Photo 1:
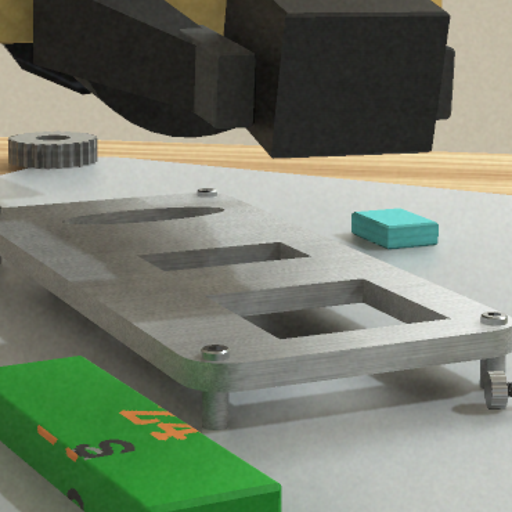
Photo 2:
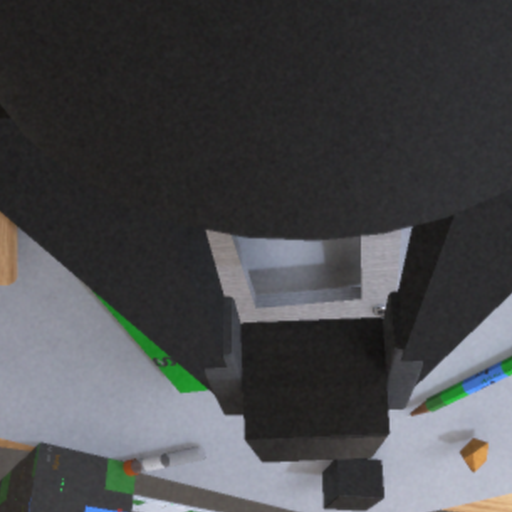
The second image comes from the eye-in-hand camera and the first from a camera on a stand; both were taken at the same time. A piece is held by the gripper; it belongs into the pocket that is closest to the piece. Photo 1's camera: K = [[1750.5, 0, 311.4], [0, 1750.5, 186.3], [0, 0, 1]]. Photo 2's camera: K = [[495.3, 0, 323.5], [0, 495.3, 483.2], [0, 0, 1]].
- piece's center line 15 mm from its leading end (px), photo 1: (329, 56)
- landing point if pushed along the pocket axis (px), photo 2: (309, 242)
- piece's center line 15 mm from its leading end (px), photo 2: (314, 398)
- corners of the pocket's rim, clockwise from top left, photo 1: (203, 295), (363, 278), (451, 318), (280, 339)

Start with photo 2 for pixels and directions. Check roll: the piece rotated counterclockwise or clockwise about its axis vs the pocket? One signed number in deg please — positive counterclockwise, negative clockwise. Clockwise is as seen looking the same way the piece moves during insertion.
-5
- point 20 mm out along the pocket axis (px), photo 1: (325, 210)
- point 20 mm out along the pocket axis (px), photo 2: (302, 318)

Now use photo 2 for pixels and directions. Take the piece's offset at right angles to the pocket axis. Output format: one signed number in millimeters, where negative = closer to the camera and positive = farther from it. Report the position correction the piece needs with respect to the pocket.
9

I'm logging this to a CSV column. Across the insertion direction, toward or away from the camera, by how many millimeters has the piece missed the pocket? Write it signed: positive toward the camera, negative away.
9
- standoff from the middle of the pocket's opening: 36 mm

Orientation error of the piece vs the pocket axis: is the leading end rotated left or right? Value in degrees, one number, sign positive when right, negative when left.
-1
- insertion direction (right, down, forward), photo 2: [-0.03, -0.95, 0.32]
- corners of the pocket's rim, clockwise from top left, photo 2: (226, 222), (360, 208), (361, 299), (255, 308)

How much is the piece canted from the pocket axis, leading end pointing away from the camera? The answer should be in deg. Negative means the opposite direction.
-13

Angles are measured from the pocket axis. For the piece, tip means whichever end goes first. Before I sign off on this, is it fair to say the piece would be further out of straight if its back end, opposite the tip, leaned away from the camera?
Yes
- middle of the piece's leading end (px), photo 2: (312, 345)
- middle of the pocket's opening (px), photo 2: (301, 264)
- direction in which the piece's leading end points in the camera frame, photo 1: [-0.10, 0.92, 0.38]
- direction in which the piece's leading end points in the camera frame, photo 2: [-0.05, -0.99, 0.10]
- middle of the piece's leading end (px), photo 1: (322, 125)
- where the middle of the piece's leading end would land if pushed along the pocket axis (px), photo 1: (320, 295)
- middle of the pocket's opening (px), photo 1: (324, 306)

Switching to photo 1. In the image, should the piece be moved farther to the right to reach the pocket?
Yes

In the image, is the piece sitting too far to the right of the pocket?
No
